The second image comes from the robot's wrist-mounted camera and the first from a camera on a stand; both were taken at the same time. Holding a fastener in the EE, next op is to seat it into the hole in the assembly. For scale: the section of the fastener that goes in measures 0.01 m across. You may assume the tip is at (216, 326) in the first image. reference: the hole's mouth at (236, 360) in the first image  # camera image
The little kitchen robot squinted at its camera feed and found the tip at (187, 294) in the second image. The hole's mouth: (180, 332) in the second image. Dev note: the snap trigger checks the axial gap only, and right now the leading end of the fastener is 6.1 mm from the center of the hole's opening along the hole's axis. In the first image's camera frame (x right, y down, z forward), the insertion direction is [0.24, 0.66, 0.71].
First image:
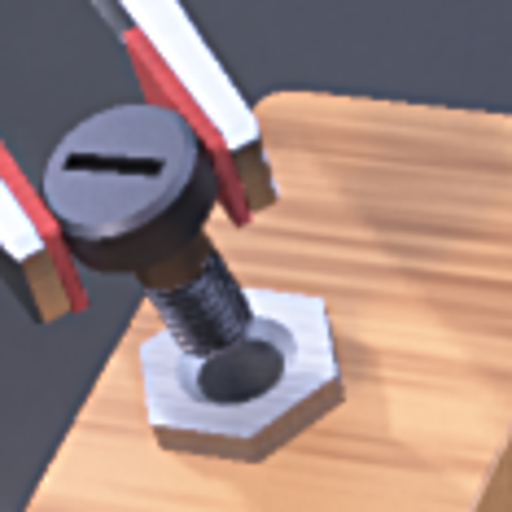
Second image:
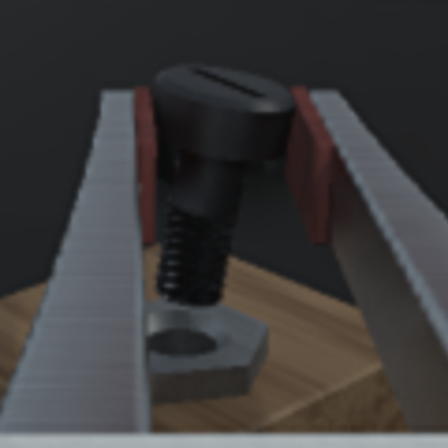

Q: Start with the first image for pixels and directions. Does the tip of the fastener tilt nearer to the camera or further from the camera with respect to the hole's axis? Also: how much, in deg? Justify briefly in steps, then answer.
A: If it were straight, the fastener would be seen about 47° from end-on
It's seen about 44° from end-on
Its rear end leans 47 - 44 = 3° nearer to the camera, so its tip points further from the camera
So: Further, 3°
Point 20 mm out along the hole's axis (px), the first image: (193, 241)
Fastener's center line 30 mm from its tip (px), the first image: (116, 168)
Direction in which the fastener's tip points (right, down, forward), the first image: [0.36, 0.56, 0.75]
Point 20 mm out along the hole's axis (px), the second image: (183, 199)
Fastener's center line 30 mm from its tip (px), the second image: (226, 88)
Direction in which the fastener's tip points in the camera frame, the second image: [-0.16, 0.95, 0.28]
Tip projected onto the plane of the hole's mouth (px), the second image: (186, 333)
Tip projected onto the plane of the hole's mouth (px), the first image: (229, 362)

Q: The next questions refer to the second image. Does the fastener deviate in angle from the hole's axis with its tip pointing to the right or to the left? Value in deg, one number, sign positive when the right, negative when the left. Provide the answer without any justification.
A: -9

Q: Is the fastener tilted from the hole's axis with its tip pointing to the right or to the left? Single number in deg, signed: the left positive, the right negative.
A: 9
